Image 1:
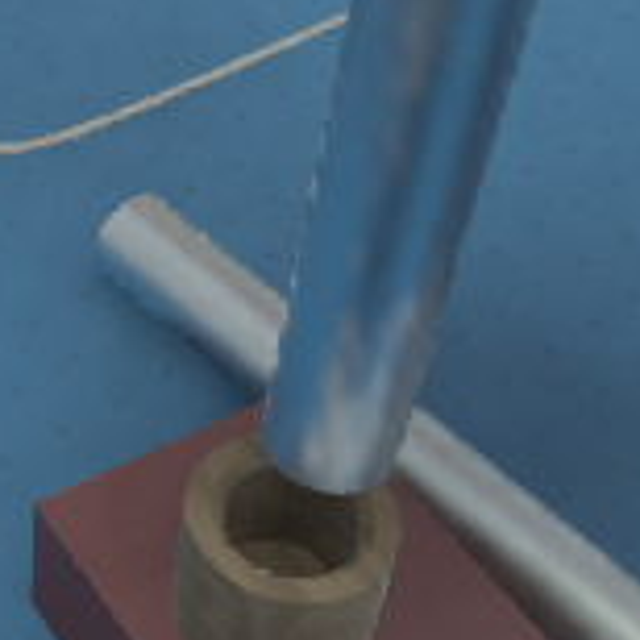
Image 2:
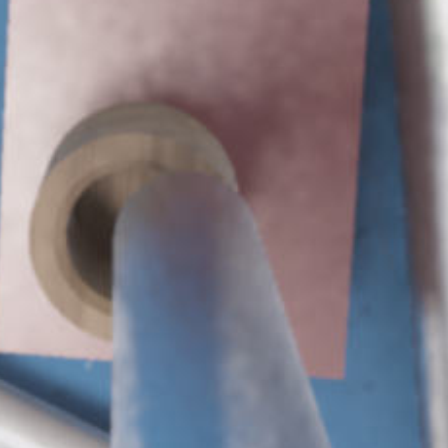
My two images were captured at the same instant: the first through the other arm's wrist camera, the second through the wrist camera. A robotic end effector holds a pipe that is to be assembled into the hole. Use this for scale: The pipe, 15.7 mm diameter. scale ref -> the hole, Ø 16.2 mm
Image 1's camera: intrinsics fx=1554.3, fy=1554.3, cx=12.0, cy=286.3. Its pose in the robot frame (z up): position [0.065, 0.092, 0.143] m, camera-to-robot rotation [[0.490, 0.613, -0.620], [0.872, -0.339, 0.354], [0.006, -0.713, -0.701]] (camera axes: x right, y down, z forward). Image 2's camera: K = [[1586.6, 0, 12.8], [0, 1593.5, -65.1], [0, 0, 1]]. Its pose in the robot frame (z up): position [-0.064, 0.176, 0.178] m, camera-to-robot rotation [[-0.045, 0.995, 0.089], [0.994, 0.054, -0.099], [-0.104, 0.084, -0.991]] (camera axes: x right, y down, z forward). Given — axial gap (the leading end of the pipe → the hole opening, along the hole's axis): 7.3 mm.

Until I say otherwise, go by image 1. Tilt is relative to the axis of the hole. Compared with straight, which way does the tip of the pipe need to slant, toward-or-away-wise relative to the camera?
Away from the camera
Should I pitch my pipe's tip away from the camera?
Yes.
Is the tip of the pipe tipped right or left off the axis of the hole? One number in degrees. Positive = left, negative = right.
+1
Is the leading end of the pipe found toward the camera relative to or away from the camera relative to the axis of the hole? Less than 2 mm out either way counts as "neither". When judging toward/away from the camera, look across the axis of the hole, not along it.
away
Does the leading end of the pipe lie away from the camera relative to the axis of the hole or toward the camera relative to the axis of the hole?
away
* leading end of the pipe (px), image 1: (329, 439)
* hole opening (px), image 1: (292, 512)
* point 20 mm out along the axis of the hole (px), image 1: (318, 397)
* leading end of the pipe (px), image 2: (186, 242)
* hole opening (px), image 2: (135, 240)
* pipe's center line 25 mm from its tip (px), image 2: (197, 313)
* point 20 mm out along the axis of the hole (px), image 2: (129, 294)
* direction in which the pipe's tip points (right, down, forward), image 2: [0.07, -0.08, 0.99]
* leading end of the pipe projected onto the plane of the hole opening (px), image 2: (185, 224)
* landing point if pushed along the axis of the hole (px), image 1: (319, 480)
